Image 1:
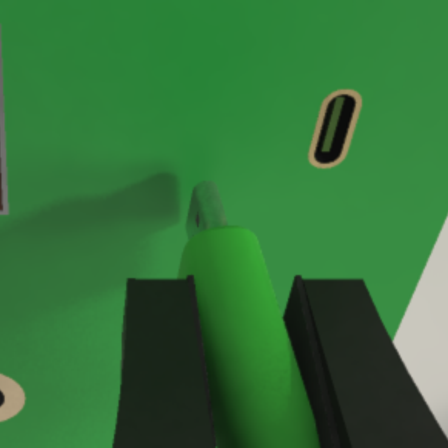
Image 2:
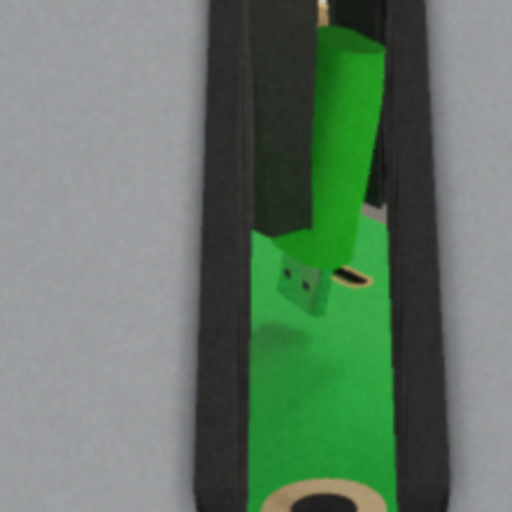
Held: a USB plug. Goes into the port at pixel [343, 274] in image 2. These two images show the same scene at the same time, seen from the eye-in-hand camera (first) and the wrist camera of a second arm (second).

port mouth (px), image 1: (334, 129)
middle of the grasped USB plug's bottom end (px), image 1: (200, 205)
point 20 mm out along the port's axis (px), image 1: (378, 275)
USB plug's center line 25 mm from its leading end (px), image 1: (259, 417)
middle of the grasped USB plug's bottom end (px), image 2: (300, 303)
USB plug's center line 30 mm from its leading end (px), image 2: (341, 67)
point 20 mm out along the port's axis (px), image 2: (340, 125)
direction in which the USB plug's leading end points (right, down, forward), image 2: [-0.17, 0.91, 0.37]
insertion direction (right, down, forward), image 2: [0.02, 0.93, 0.36]
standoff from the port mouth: 2.4 mm
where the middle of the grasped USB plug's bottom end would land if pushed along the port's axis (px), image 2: (301, 321)
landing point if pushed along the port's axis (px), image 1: (197, 190)

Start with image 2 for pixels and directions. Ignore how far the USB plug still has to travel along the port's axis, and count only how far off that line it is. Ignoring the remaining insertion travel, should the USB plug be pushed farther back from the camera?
Yes.

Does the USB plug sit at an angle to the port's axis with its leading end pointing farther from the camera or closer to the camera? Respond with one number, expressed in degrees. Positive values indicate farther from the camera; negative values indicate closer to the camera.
1.3

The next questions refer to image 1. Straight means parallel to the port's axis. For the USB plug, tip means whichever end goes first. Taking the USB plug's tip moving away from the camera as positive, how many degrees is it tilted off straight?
-9.5°

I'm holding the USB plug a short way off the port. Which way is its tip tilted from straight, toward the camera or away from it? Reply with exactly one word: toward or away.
toward
